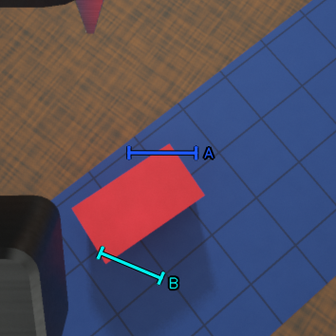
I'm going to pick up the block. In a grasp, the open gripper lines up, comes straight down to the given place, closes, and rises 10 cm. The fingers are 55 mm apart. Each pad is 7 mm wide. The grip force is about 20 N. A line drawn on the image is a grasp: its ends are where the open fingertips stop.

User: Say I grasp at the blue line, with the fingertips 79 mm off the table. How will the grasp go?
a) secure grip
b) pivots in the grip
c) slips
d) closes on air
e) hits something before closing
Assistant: d
